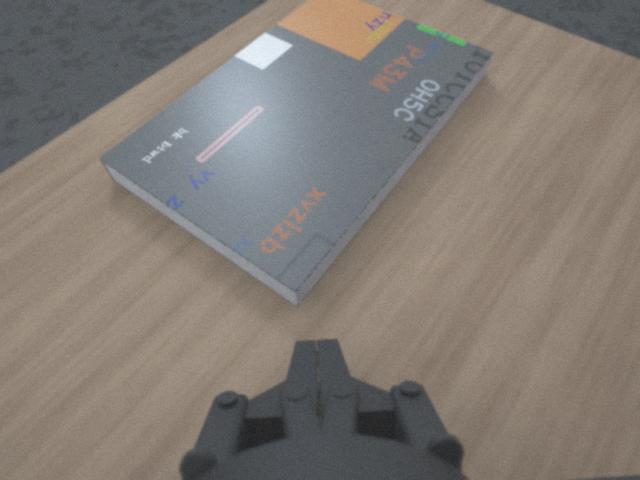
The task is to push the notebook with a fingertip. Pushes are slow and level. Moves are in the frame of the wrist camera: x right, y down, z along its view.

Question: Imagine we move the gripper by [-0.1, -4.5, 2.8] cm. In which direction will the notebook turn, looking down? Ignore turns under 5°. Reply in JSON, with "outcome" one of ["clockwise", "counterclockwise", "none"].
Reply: {"outcome": "clockwise"}

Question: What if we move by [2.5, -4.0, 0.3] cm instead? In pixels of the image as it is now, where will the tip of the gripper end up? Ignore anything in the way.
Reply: [399, 225]

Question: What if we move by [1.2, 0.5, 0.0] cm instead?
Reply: [357, 380]

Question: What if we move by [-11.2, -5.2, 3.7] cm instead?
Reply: [24, 196]

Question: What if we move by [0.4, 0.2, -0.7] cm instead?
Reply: [330, 374]
